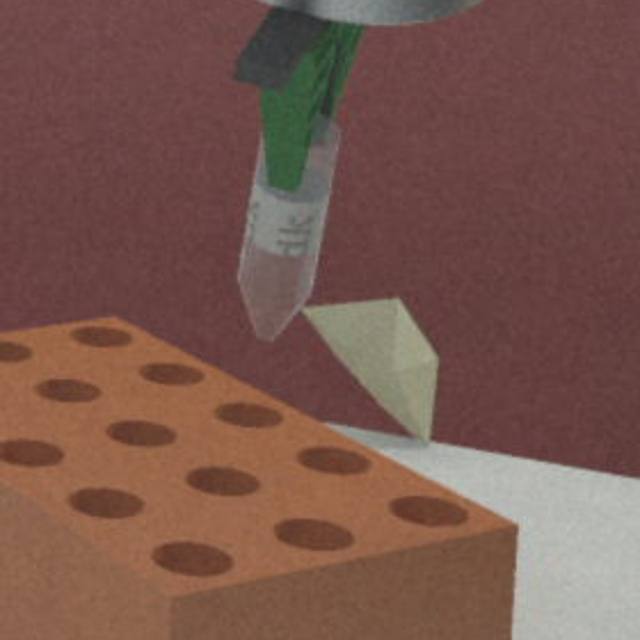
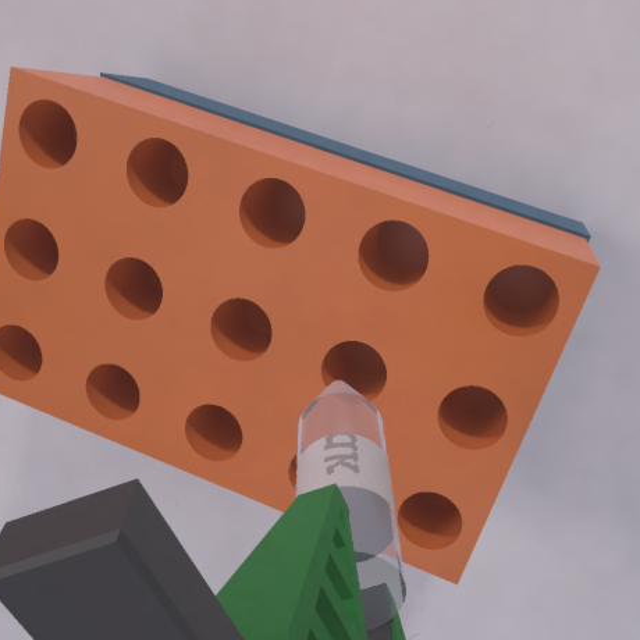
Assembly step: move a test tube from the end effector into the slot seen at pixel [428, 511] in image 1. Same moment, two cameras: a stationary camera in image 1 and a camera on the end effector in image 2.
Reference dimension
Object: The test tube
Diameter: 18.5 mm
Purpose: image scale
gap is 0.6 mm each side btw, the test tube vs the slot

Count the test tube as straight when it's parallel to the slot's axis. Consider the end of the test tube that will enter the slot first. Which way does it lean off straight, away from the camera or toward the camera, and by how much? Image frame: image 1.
Away from the camera, 18.0°
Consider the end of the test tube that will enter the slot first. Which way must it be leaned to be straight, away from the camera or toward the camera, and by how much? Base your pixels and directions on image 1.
Toward the camera, 18.0°
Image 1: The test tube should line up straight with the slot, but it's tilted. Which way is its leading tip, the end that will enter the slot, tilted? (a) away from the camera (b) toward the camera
a
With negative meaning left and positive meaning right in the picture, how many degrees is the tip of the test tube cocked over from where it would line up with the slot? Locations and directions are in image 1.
-6.5°
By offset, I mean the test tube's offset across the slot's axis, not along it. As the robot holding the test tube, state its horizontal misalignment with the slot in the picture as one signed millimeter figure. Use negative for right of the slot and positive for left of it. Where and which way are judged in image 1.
+42.3 mm
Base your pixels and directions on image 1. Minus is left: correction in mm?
42.3 mm
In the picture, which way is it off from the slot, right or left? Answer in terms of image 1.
left
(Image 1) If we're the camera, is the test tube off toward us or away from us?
away from us
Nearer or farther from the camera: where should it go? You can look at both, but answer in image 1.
nearer
